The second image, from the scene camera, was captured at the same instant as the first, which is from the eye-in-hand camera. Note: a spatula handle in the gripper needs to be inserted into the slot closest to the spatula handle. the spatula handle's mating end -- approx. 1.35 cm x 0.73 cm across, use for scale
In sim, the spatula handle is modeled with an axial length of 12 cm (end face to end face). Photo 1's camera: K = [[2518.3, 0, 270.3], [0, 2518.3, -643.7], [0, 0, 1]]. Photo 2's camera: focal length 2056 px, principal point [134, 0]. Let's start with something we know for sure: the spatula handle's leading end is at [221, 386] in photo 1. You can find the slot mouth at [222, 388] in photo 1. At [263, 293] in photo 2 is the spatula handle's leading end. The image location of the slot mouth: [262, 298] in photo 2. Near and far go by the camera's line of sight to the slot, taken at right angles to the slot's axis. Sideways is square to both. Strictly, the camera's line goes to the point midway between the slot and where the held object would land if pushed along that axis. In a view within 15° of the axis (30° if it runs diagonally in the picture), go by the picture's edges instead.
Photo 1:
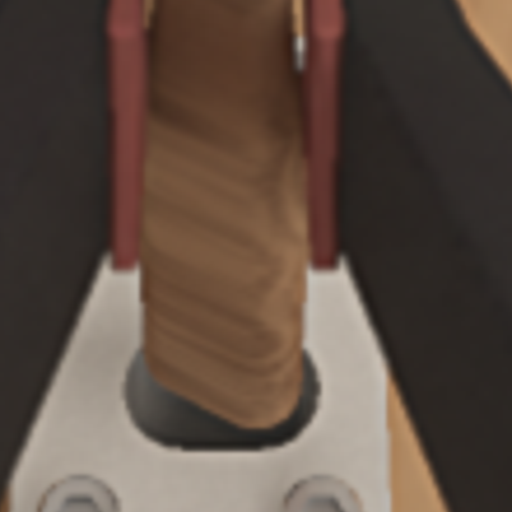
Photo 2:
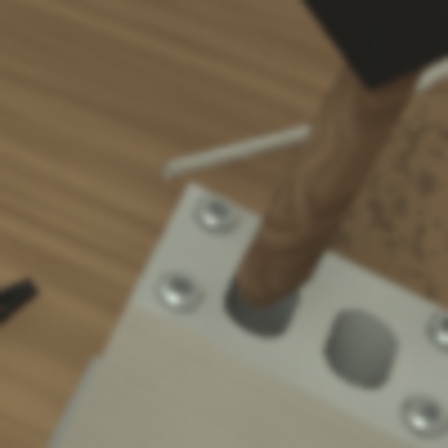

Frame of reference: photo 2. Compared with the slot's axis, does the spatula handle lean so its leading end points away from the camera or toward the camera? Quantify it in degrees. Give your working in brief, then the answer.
If it were straight, the spatula handle would be seen about 51° from end-on
It's seen about 51° from end-on
Its rear end leans 51 - 51 = 0°
Final answer: 0 degrees
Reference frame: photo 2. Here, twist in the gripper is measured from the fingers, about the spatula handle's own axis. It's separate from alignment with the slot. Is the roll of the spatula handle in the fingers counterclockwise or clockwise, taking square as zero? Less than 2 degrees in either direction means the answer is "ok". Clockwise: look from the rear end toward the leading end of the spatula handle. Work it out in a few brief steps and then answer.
Across its leading end, its midline runs from [252, 282] to [274, 303]
Square in the fingers, that would run from [249, 286] to [277, 300]
So it's rolled about 27° clockwise
Final answer: Clockwise
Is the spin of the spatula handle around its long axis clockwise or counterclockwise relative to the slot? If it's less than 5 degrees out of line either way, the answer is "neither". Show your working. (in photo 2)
Across its leading end, its midline runs from [252, 282] to [274, 303]
Matched to the slot, that would run from [249, 286] to [277, 300]
So it's rolled about 27° clockwise
Final answer: Clockwise
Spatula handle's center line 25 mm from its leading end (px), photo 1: [222, 248]
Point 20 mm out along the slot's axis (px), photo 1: [222, 280]
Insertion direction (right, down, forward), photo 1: [-0.02, 0.70, 0.71]
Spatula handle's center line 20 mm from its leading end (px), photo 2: [318, 190]
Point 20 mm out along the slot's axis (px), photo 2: [317, 196]
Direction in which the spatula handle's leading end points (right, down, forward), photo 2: [-0.34, 0.77, 0.54]
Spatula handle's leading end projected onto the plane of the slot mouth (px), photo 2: [261, 297]
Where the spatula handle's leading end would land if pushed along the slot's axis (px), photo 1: [221, 390]
